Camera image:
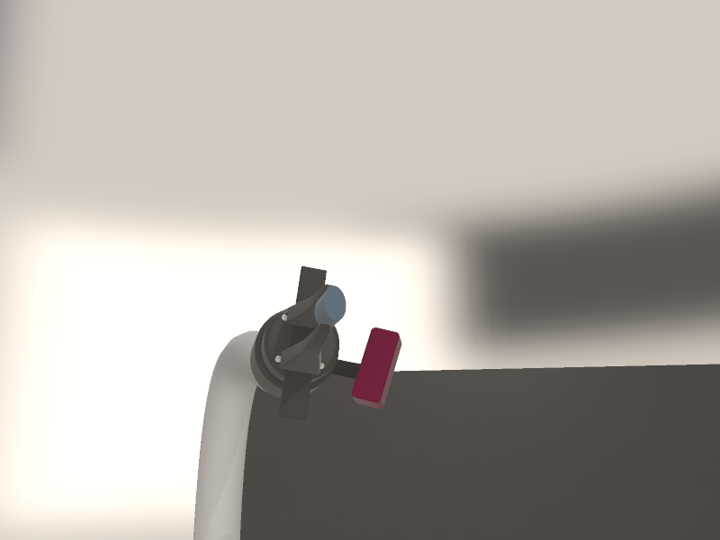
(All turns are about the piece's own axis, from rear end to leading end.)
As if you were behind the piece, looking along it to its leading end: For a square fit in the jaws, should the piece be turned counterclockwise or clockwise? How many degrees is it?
15° counterclockwise
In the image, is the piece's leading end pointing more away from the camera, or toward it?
toward
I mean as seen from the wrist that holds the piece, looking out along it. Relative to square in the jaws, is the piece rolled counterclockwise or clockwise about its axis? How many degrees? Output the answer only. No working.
15° clockwise
